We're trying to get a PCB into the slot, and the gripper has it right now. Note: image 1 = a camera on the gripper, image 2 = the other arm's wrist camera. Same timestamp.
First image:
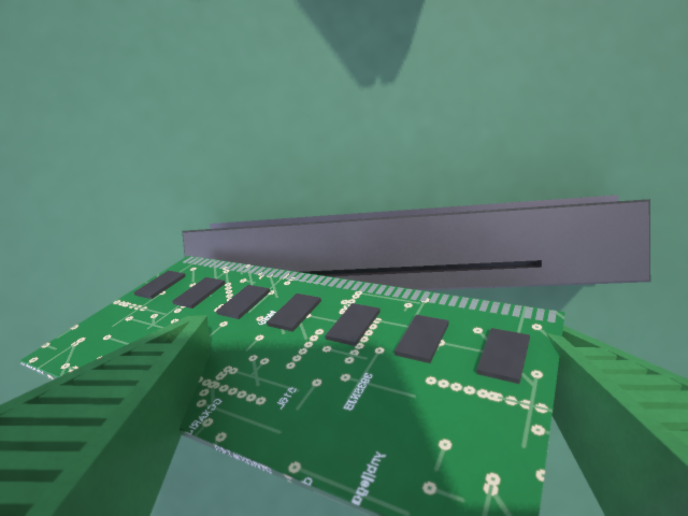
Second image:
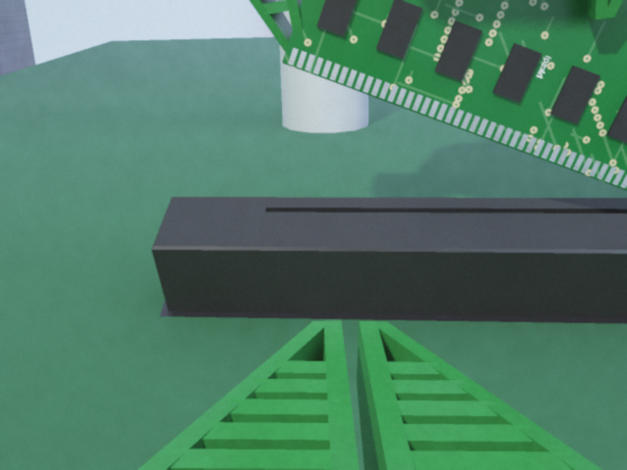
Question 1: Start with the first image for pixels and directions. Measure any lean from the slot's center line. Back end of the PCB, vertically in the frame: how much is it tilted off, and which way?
22.7°, down
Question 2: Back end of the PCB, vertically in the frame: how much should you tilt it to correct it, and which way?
22.7°, up
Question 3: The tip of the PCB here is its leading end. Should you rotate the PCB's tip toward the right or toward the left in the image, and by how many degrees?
Toward the left, 18.8°
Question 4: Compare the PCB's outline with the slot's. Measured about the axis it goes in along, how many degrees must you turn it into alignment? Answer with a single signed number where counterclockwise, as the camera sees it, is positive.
+3.5 degrees
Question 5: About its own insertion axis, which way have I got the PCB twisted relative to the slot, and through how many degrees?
Clockwise, through 3.5 degrees.
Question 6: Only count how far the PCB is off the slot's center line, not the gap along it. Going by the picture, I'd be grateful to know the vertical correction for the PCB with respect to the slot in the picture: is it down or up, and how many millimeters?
Down, 1.0 mm
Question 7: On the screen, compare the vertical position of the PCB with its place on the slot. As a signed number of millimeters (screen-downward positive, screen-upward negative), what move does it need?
+1.0 mm
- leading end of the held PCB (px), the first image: (334, 279)
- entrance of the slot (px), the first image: (360, 272)
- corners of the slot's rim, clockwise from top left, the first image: (208, 275), (532, 260), (533, 267), (209, 282)
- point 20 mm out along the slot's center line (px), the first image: (349, 282)
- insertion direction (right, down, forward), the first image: [0.17, -0.10, 0.98]
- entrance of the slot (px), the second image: (457, 210)
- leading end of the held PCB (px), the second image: (482, 137)
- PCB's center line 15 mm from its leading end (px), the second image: (510, 74)
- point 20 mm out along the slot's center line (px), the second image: (466, 143)
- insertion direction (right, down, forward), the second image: [0.04, 0.76, 0.64]
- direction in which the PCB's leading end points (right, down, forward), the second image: [-0.33, 0.89, 0.30]
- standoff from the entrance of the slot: 22.5 mm
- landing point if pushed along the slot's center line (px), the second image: (470, 213)
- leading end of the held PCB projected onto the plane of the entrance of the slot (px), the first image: (349, 268)
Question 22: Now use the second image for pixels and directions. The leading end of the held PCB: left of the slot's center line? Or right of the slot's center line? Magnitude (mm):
3.4 mm right
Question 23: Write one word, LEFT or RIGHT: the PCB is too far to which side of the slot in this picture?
RIGHT
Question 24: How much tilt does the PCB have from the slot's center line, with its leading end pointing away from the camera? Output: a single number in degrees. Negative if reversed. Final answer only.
-26.4
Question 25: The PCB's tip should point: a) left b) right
b
